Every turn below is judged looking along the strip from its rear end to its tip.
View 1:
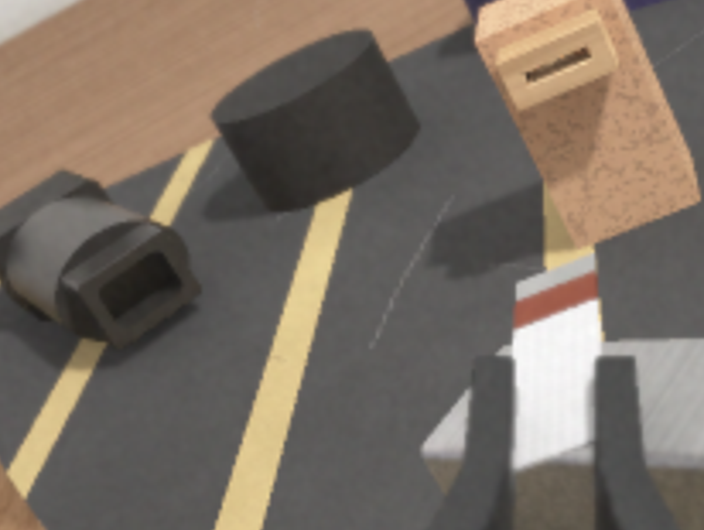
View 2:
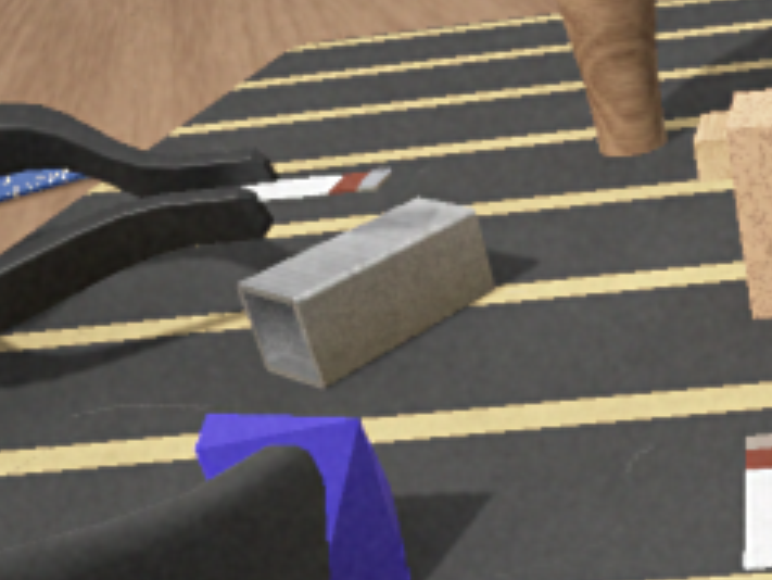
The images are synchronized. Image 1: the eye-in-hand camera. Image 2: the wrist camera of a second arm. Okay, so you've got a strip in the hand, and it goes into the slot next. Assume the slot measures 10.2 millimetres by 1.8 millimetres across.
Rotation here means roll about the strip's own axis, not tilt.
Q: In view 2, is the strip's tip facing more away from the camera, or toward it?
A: toward
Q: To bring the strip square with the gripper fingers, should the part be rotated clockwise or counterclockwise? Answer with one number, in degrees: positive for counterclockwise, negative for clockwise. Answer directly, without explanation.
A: -24
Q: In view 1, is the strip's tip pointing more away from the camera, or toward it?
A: away
